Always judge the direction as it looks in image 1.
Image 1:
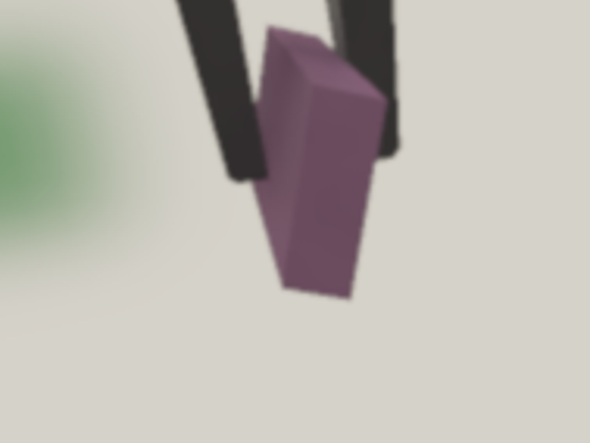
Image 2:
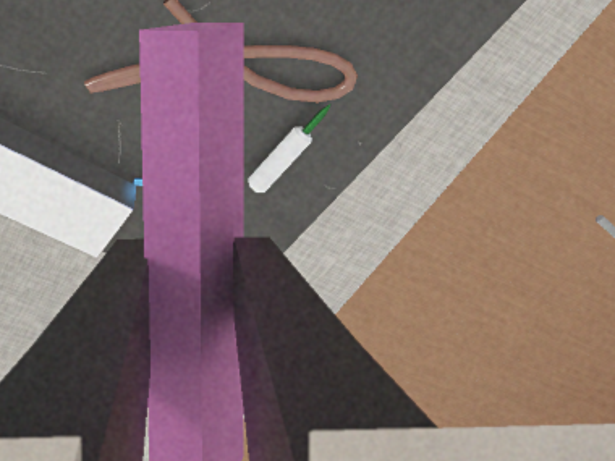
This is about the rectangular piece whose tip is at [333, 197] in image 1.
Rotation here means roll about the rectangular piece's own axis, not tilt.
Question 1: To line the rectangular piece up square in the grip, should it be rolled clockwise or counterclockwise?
Counterclockwise
